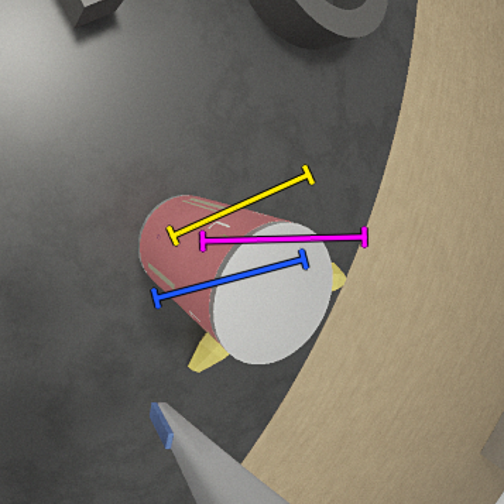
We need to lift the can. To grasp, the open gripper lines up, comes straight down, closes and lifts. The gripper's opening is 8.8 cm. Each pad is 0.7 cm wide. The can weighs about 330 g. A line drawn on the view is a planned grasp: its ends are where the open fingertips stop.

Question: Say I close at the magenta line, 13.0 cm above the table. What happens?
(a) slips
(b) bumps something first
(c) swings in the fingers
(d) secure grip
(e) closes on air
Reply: e
